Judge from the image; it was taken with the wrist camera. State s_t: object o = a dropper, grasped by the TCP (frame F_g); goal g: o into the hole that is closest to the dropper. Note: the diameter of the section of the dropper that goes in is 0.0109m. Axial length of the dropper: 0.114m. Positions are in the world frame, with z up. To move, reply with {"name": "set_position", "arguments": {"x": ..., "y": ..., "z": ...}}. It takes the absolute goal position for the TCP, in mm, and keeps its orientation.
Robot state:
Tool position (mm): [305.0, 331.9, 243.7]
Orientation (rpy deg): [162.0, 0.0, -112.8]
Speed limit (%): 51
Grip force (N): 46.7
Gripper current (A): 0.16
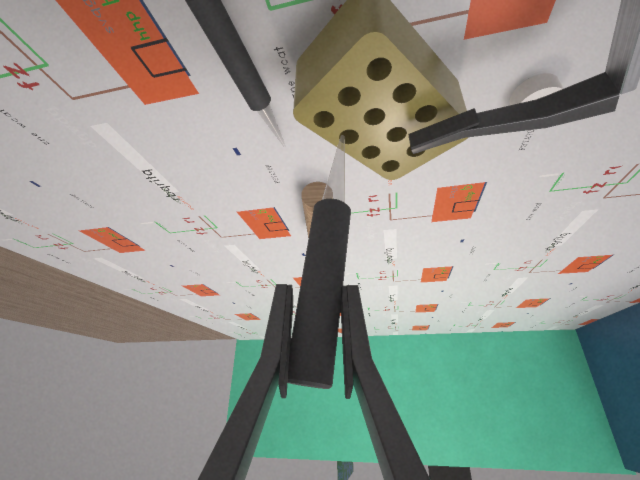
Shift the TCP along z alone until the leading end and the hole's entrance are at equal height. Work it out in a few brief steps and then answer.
Now at [305.0, 331.9, 243.7]
Move by [0.0, 0.0, -30.7]
x: 305.0 + 0.0 = 305.0
y: 331.9 + 0.0 = 331.9
z: 243.7 - 30.7 = 213.0
Final answer: {"name": "set_position", "arguments": {"x": 305.0, "y": 331.9, "z": 213.0}}

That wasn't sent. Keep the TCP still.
{"name": "set_position", "arguments": {"x": 305.0, "y": 331.9, "z": 243.7}}

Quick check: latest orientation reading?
[162.0, 0.0, -112.8]
